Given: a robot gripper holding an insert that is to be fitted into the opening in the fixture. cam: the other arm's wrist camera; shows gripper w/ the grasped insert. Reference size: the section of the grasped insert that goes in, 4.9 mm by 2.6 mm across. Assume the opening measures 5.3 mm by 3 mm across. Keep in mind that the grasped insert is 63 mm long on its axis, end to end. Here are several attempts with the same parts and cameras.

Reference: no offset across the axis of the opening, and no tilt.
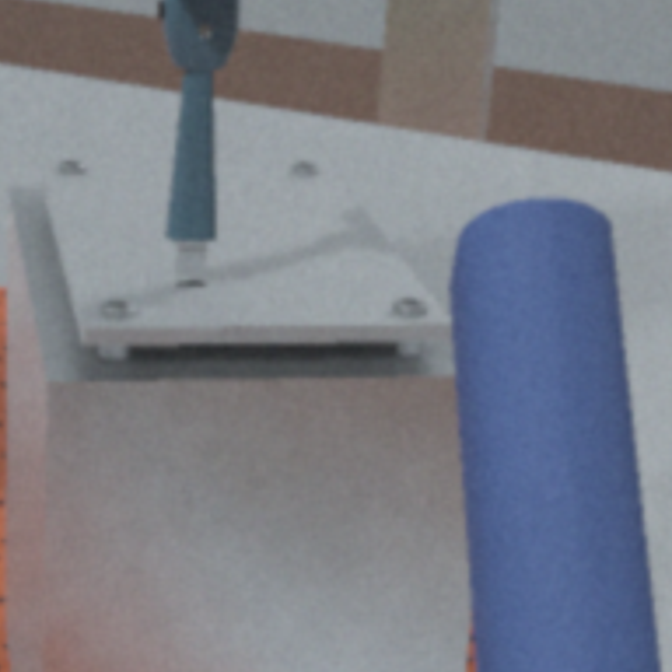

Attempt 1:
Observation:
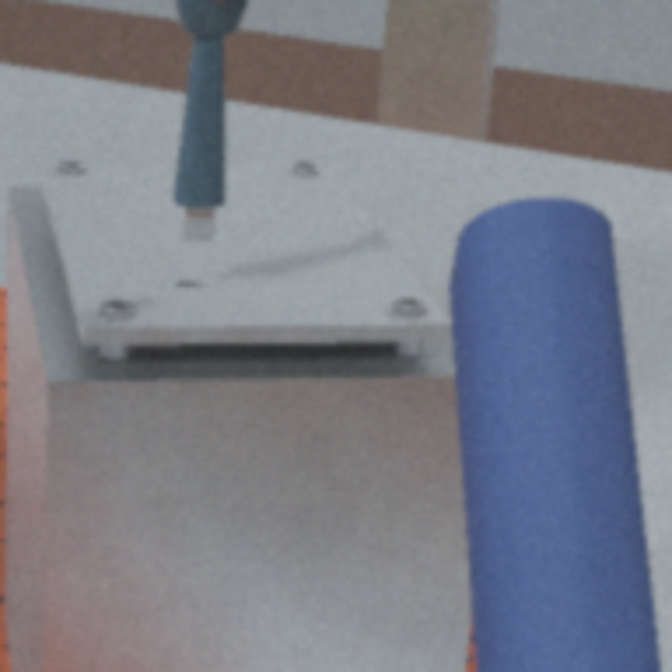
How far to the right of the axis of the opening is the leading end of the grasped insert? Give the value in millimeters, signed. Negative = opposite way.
0.9
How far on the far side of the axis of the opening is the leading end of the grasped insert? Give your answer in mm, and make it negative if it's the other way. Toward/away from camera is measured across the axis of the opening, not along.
-0.8
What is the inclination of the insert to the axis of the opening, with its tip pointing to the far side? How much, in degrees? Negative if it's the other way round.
4.3
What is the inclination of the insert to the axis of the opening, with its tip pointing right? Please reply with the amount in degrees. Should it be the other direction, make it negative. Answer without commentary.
-0.7
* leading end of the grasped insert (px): (197,238)

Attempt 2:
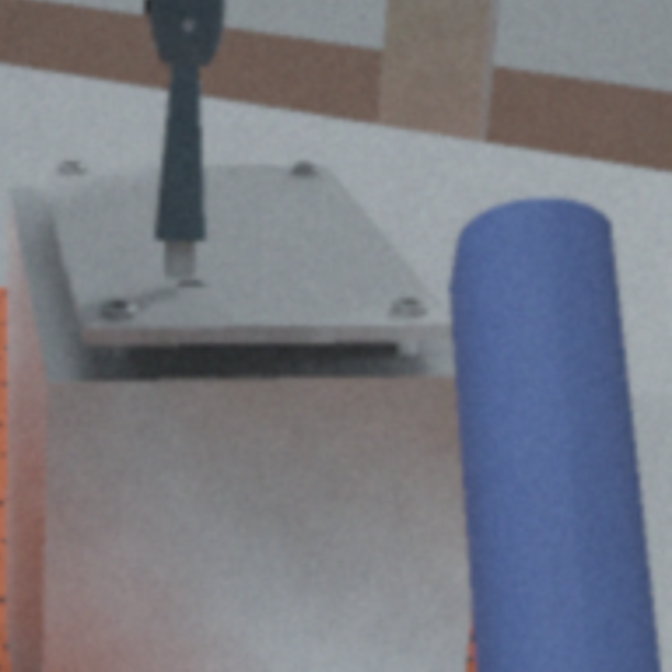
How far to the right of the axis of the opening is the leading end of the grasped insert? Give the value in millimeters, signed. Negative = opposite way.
-1.7
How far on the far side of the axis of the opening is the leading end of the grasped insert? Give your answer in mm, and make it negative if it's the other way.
-2.6
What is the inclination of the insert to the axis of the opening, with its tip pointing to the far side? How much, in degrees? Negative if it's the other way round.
-4.2
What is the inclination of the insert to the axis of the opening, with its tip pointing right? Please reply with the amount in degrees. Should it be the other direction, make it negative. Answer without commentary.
0.6
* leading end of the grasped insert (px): (178,276)

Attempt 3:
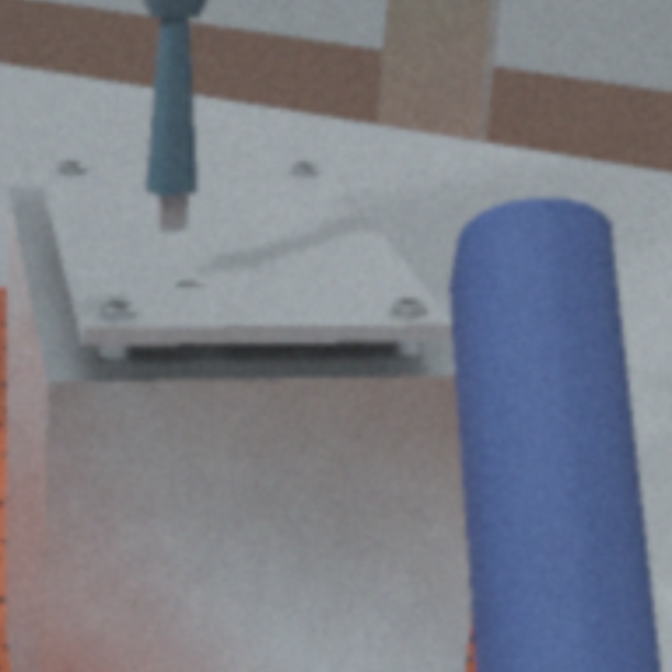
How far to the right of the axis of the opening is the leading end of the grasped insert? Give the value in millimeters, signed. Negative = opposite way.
-3.2
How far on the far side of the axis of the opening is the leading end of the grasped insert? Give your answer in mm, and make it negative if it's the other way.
1.1
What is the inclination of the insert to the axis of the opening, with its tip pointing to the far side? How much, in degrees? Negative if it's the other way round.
-4.9
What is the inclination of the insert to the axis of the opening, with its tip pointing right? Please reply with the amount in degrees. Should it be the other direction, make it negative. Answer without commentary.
1.2
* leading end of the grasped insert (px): (170,230)

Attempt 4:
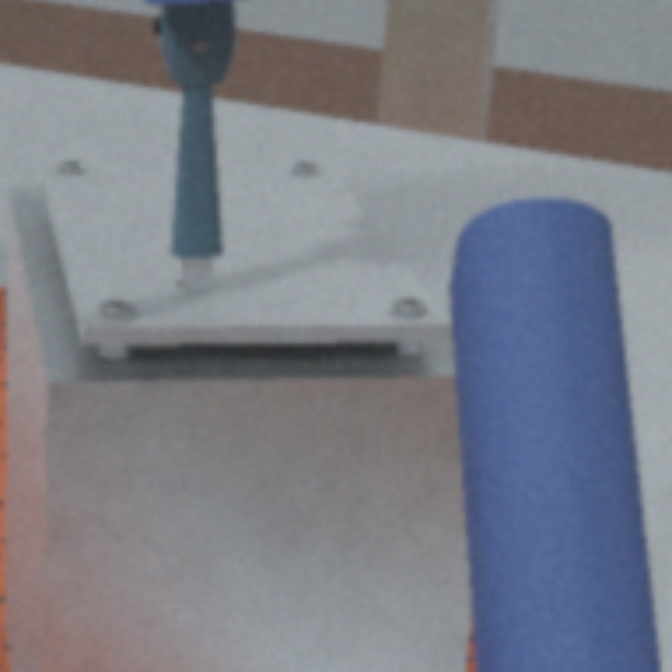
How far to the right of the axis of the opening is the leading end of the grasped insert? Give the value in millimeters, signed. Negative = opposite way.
1.2
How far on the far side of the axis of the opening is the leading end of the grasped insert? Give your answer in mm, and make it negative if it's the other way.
-3.7
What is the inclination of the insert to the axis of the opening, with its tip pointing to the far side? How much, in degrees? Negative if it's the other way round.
1.6
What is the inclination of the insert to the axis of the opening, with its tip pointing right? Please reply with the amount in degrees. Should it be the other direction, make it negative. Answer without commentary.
2.2
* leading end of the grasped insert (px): (196,289)

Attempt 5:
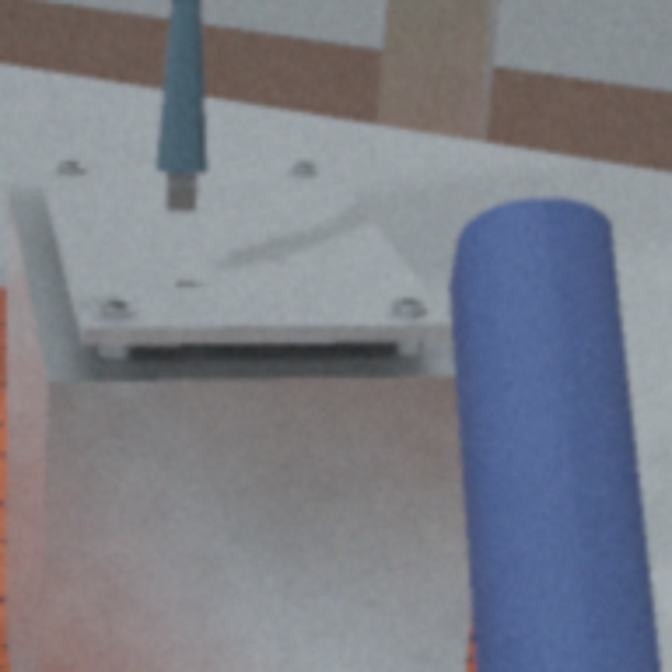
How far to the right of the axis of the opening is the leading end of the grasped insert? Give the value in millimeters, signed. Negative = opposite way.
-1.8
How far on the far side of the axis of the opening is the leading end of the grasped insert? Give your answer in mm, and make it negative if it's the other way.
2.9
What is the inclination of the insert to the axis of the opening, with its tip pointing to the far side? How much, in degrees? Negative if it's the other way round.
-9.4
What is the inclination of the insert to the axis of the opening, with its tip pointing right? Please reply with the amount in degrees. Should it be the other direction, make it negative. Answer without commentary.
0.8
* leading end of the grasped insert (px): (180,210)

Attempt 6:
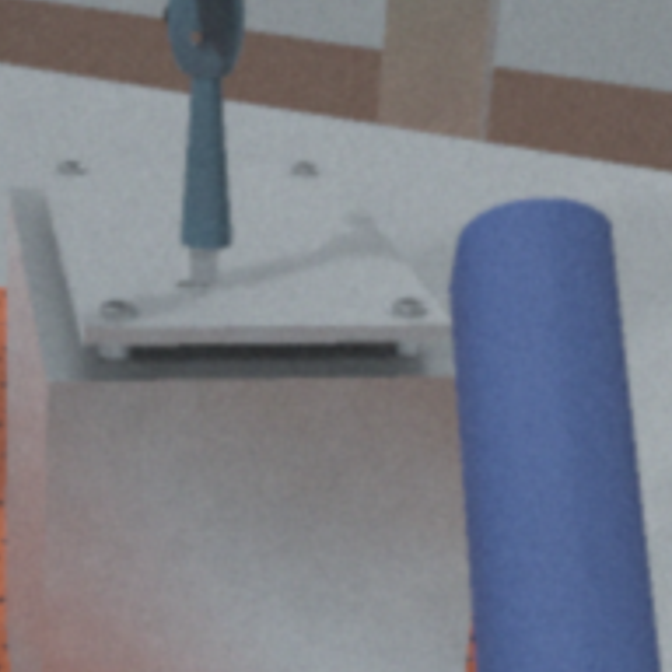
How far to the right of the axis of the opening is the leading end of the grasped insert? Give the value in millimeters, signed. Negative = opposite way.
2.6
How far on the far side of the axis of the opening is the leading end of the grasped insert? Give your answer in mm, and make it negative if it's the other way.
-1.7
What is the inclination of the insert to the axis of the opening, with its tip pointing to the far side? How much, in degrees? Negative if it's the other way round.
1.5
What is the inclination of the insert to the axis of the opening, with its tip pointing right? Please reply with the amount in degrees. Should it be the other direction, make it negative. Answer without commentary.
2.5
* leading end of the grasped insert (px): (206,280)

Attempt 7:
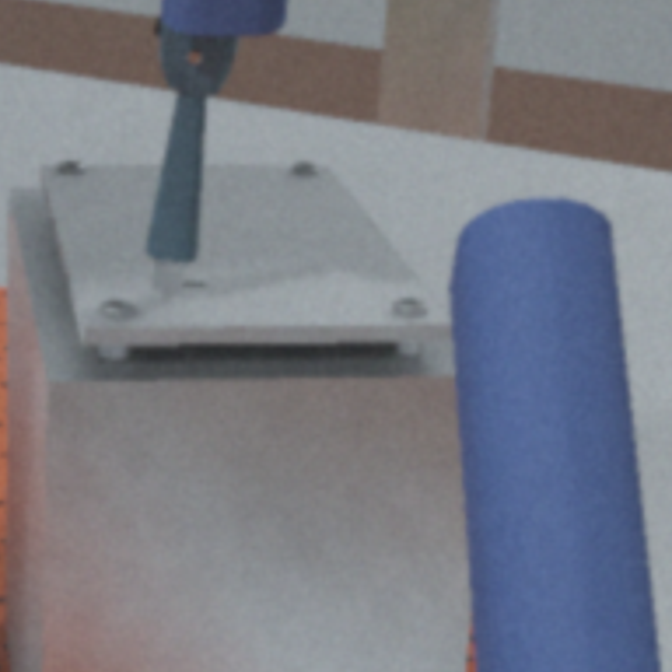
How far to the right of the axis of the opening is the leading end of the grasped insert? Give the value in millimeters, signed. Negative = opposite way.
-3.4
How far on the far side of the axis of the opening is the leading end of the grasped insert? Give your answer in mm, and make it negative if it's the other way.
-6.4
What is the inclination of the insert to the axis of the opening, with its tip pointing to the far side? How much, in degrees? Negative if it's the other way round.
8.7
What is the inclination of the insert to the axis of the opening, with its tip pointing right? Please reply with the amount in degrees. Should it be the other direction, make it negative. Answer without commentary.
-4.7
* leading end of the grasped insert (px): (166,288)
